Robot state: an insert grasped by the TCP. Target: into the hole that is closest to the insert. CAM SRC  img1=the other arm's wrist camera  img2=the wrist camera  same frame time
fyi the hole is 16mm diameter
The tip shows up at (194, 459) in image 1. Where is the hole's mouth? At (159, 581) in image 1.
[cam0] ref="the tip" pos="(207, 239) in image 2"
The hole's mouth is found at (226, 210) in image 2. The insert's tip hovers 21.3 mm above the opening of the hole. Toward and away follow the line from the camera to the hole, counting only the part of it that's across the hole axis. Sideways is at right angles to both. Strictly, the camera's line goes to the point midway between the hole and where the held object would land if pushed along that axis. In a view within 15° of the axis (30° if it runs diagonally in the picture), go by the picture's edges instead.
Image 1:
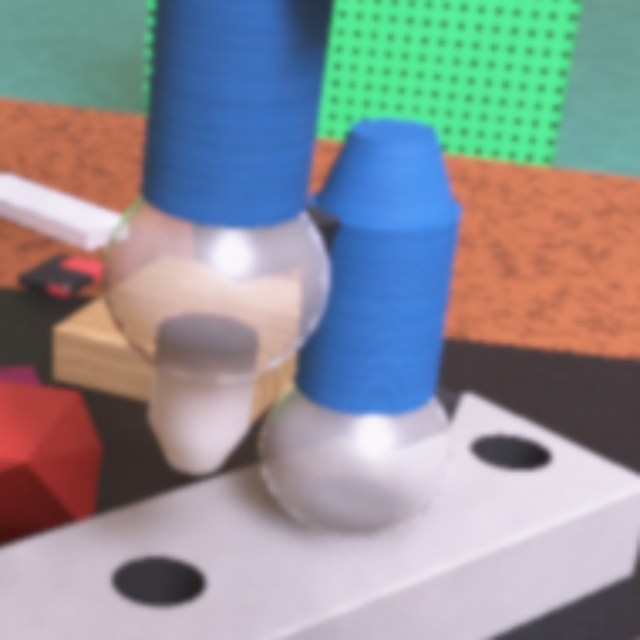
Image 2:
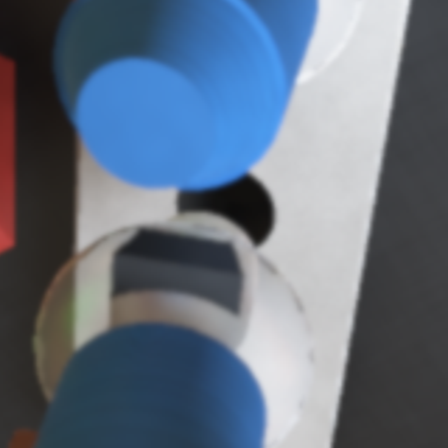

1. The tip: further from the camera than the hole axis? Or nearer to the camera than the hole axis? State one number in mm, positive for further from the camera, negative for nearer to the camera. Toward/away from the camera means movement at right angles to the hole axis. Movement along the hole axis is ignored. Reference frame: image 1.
3.2

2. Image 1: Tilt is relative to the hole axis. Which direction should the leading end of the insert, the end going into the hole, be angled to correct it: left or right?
right

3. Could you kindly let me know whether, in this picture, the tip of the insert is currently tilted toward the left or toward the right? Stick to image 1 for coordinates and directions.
The tip is tilted toward the left.

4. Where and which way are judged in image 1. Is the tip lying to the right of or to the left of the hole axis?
Right

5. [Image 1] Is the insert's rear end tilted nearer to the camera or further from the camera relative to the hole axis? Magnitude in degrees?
Nearer, 2.4°

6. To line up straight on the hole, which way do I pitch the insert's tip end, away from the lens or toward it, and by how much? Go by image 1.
Toward the lens, 2.4°
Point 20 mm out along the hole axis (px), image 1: (163, 475)
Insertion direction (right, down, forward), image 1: [-0.02, 0.86, 0.52]
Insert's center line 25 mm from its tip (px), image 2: (184, 328)
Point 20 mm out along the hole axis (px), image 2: (203, 269)
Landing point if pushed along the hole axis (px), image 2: (232, 178)
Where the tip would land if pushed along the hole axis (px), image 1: (188, 572)

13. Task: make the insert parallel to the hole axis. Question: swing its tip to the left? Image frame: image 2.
No

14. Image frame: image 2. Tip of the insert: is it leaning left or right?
Left.
